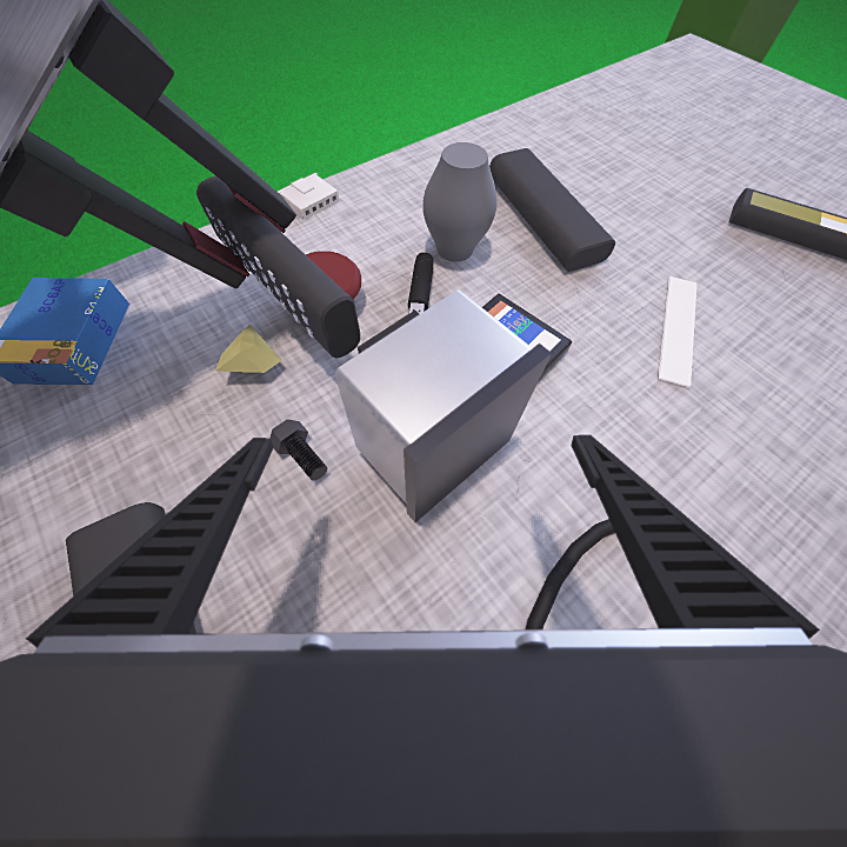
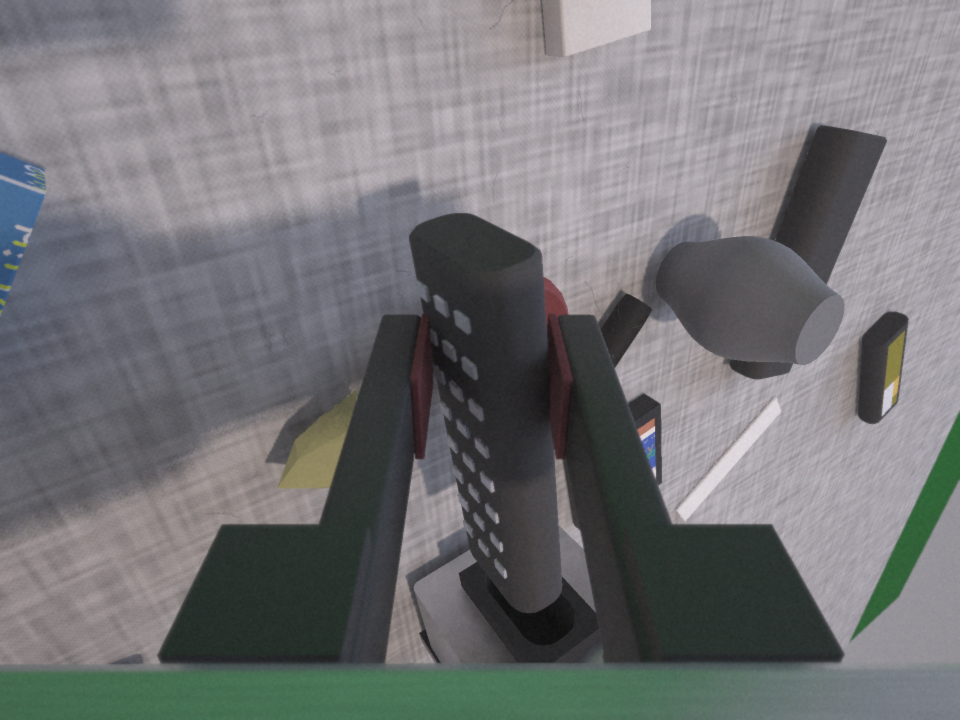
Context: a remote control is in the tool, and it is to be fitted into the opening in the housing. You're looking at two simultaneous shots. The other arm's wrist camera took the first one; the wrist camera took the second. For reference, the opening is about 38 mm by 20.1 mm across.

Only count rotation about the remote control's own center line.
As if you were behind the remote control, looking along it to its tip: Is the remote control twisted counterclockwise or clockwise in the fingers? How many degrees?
32° counterclockwise
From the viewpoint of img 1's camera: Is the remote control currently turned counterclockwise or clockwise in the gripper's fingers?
clockwise
